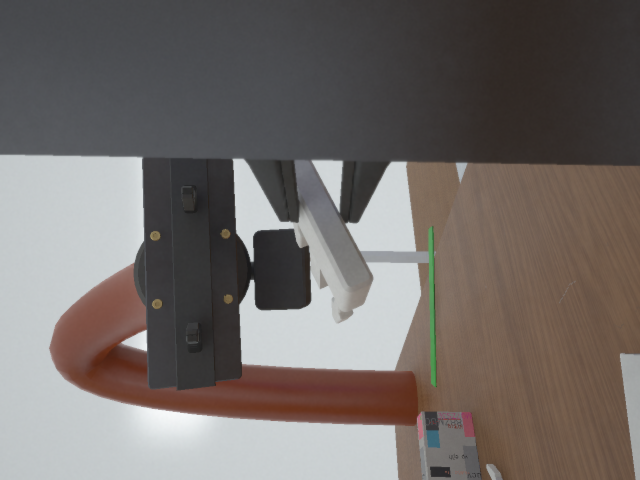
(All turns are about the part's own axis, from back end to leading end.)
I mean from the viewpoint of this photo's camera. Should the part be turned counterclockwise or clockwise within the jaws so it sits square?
Clockwise
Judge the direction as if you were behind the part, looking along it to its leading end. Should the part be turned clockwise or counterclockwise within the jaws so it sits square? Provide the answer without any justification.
Clockwise
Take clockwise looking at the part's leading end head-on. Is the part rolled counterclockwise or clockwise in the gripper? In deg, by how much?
Clockwise, 26°
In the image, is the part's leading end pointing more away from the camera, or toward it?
Away
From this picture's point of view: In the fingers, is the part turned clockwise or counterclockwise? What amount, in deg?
Counterclockwise, 26°
